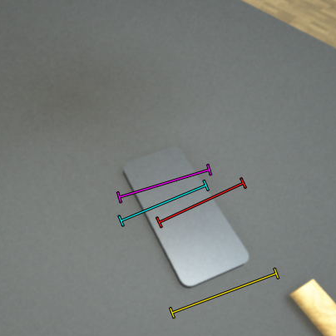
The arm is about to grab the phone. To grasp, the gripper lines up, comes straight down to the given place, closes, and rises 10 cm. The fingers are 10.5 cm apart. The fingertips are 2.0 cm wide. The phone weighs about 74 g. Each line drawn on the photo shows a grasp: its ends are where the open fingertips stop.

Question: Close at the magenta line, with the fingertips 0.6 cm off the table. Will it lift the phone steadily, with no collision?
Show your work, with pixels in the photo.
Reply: Open fingertips: (119, 197) and (209, 169)
Way in: clear.
The fingers overlap it by 0.3 cm from their tips.
Width at the pads: 7.1 cm
Once gripped, the pads press on it head-on.
Weight: about 74 g
Center of mass: (180, 210), 3.4 cm horizontally from the middle of where it's gripped
The pads can hold that.
Answer: Yes.
